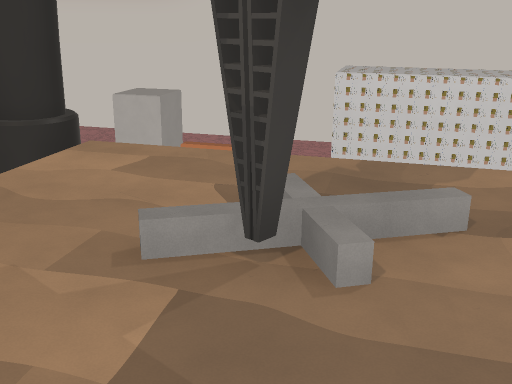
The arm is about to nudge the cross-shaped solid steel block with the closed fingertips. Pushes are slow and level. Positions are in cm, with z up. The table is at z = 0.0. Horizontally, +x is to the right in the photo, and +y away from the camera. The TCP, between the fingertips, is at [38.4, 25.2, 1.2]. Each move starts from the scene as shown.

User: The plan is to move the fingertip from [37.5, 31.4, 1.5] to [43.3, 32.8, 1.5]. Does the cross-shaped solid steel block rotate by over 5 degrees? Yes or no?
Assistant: Yes

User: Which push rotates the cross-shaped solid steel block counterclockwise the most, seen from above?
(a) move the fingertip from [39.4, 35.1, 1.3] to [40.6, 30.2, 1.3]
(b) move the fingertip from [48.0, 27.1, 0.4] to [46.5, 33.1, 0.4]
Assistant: (b)

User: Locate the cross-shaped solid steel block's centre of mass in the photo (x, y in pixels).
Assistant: [311, 220]
